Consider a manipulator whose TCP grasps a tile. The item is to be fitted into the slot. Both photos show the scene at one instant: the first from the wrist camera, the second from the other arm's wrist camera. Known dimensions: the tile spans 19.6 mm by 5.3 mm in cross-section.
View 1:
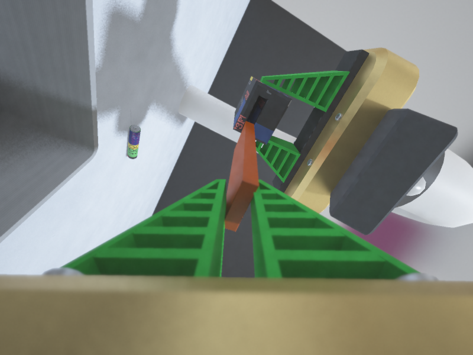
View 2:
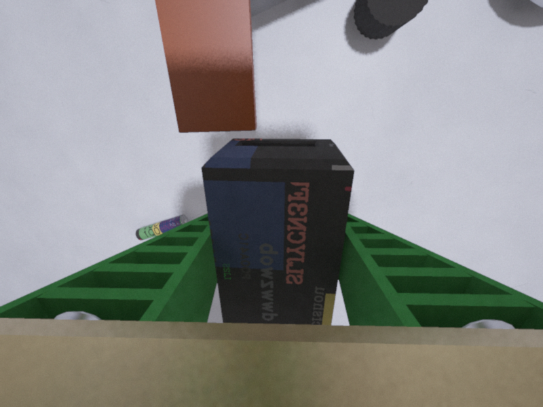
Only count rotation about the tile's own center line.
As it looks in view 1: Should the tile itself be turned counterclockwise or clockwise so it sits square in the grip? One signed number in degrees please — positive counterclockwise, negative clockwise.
+21

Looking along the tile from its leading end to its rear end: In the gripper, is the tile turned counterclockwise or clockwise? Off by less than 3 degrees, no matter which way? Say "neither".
counterclockwise
